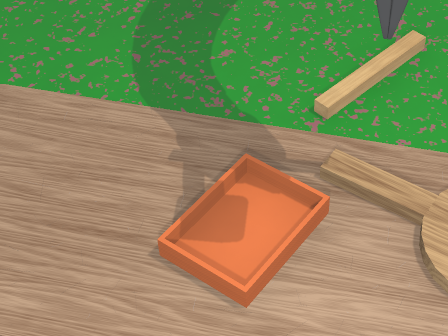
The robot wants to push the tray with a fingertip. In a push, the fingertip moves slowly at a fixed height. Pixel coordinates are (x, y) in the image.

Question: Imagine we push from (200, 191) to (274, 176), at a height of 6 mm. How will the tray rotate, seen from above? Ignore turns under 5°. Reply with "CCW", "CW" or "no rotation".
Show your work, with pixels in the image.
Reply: In the image, it goes mostly right.
The center of mass is at (246, 228).
The push's line passes above the center of mass.
Pushing right, above the center of mass, turns it clockwise.
Answer: CW
